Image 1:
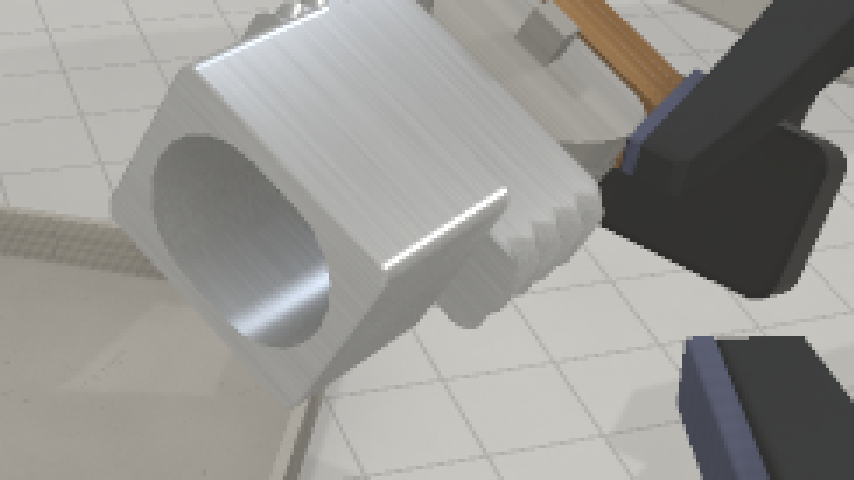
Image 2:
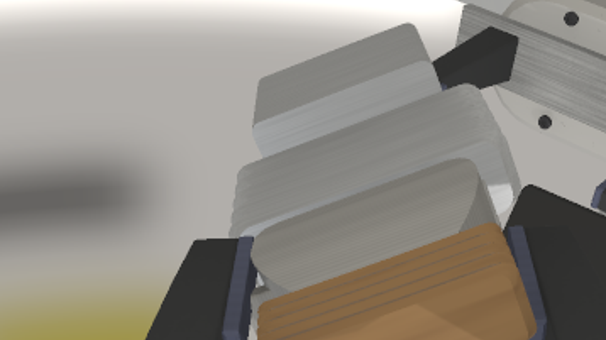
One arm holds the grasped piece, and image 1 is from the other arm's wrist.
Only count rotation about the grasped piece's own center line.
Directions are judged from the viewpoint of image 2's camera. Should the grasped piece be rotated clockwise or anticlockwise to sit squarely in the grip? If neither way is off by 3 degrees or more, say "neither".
clockwise
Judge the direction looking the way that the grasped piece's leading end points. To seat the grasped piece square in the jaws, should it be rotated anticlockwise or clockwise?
clockwise
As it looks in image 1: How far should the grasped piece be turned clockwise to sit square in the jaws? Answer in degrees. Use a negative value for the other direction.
-18
